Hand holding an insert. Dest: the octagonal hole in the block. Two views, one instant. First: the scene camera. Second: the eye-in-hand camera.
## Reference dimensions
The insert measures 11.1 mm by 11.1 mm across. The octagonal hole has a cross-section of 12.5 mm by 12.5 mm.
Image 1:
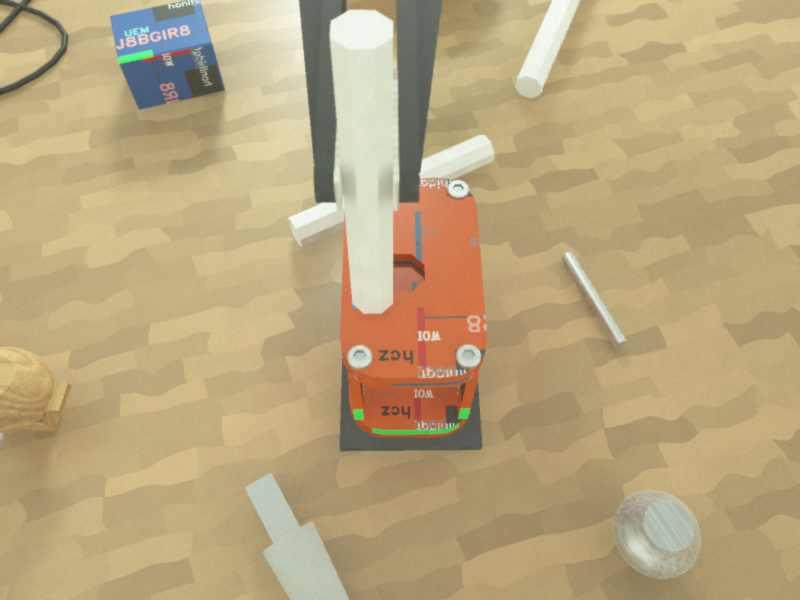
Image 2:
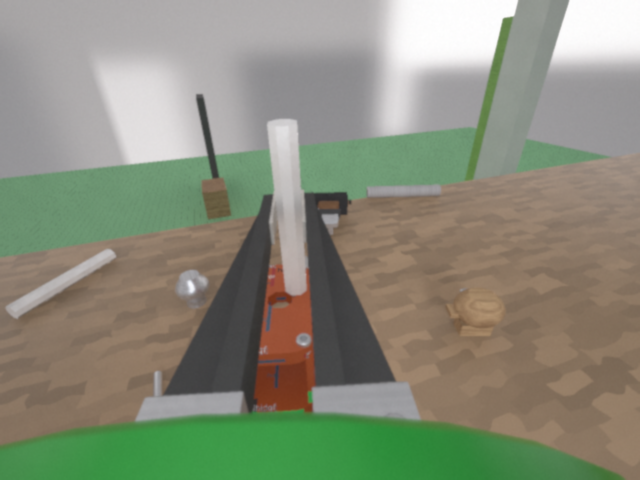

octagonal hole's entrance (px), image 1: [402, 272]
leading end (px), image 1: [372, 296]
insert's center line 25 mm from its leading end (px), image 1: [370, 240]
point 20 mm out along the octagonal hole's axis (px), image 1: [403, 232]
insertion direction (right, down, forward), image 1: [-0.01, 0.49, 0.87]
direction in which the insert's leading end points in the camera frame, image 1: [-0.01, 0.56, 0.83]
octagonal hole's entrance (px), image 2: [280, 299]
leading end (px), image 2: [296, 287]
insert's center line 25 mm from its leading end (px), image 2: [293, 250]
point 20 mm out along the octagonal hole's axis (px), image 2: [276, 267]
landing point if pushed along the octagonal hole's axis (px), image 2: [296, 288]
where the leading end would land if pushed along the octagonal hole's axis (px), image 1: [372, 297]
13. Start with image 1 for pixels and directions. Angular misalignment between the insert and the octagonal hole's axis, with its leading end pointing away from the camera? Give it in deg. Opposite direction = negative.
-5
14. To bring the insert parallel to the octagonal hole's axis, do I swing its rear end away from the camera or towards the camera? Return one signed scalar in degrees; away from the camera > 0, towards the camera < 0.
-5
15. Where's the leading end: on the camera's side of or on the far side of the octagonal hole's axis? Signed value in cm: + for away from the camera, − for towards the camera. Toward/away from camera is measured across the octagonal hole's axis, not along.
-0.80
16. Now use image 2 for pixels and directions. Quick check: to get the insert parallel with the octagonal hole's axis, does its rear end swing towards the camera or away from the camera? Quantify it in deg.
5° away
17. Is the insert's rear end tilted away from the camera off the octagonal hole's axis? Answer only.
no
